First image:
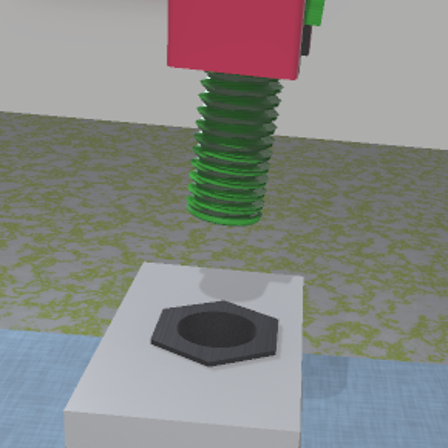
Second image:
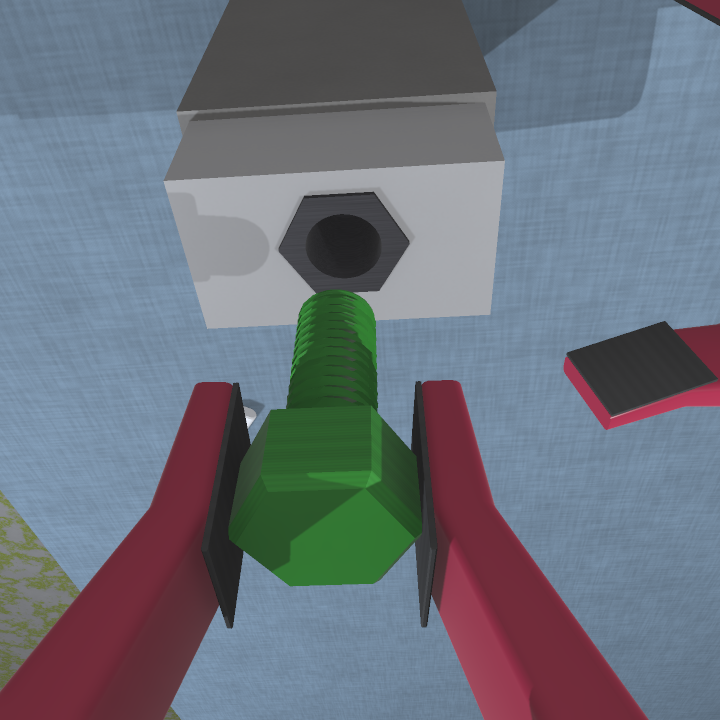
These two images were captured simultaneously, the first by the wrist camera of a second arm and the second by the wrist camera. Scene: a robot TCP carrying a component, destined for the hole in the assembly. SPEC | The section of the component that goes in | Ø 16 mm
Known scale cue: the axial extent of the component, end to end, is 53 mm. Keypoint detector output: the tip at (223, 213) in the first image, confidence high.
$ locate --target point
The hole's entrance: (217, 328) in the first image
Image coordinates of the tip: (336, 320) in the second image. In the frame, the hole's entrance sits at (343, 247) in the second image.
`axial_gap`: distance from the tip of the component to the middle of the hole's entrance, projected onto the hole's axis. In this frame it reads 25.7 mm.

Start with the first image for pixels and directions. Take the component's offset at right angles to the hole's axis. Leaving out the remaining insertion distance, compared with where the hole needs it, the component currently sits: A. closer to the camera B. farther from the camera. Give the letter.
B
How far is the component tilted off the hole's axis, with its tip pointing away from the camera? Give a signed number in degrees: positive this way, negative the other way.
0.3
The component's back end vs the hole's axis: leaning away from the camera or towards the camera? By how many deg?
towards, 0.3 degrees
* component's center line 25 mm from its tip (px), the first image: (241, 88)
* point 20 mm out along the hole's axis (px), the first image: (221, 241)
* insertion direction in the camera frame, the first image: [-0.08, 0.90, 0.44]
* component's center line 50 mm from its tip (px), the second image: (325, 525)
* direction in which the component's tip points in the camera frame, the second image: [0.01, -0.63, 0.78]
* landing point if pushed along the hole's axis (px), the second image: (339, 247)
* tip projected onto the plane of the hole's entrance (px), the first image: (217, 326)
